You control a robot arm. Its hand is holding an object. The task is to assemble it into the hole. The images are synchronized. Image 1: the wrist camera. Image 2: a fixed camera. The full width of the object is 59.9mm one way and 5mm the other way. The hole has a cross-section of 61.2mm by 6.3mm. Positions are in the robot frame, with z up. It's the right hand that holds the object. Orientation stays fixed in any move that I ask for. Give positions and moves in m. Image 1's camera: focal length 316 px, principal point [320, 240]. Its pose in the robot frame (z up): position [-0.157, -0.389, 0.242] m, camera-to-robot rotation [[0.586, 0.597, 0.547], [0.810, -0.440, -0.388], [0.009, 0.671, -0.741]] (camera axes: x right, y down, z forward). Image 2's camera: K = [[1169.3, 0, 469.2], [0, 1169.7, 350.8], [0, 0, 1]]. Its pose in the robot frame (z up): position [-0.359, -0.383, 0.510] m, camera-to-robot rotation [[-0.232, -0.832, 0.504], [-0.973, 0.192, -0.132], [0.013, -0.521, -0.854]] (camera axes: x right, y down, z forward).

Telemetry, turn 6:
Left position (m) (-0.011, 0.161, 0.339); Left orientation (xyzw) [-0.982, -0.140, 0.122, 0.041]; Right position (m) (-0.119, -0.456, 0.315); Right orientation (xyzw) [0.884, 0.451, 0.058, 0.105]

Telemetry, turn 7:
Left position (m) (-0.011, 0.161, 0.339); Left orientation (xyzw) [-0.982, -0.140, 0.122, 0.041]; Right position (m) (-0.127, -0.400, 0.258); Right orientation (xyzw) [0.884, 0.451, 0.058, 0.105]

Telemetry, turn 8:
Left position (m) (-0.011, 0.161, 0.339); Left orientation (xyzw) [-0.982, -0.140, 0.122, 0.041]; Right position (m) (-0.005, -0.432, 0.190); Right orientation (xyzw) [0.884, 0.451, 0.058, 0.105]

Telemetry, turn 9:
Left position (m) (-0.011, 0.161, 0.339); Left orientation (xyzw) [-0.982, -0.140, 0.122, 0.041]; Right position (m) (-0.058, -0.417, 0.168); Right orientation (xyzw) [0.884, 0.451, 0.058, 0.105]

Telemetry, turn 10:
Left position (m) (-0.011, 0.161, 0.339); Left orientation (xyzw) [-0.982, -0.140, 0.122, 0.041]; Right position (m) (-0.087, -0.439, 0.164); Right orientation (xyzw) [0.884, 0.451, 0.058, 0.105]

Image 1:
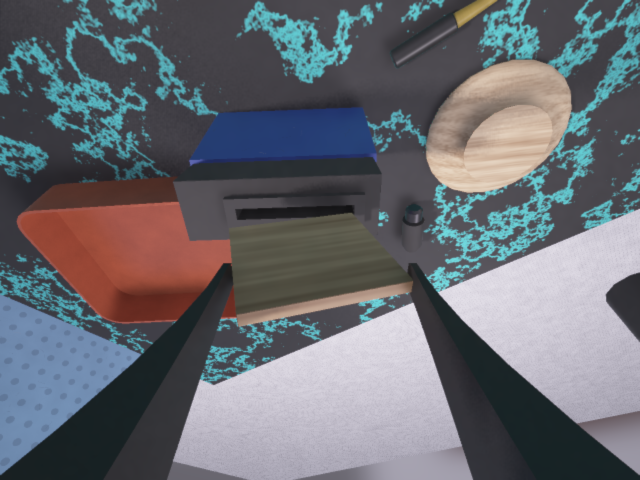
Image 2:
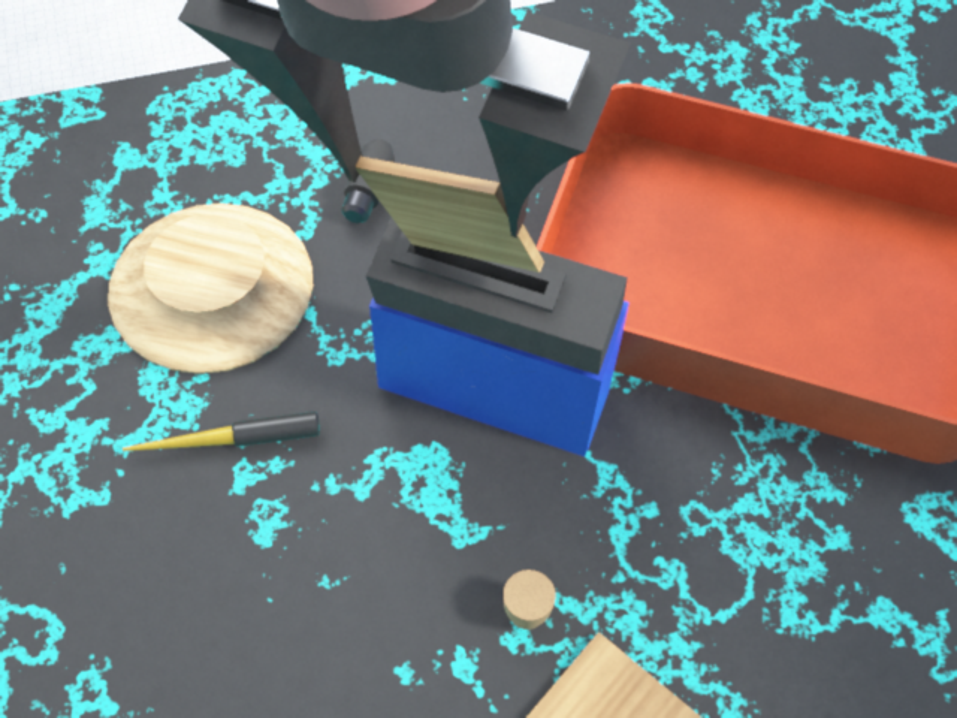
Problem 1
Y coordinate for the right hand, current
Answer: -0.439
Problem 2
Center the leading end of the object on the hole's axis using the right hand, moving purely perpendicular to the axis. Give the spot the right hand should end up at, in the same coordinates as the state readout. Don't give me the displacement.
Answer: (-0.087, -0.439, 0.164)
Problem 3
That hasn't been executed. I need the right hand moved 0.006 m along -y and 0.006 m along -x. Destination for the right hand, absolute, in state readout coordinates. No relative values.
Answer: (-0.093, -0.445, 0.164)
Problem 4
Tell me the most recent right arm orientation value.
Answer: [0.884, 0.451, 0.058, 0.105]
